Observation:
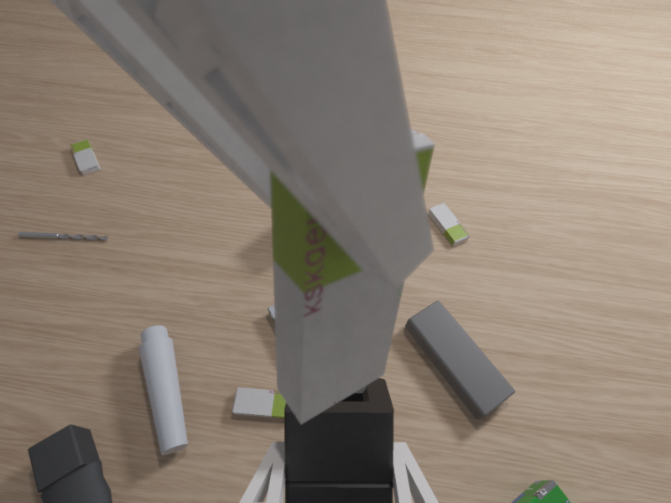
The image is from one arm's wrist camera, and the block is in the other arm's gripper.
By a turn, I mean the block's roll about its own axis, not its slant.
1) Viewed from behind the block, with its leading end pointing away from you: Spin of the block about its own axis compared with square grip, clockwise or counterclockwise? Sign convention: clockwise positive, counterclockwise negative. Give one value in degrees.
-7

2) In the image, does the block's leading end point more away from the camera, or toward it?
Away
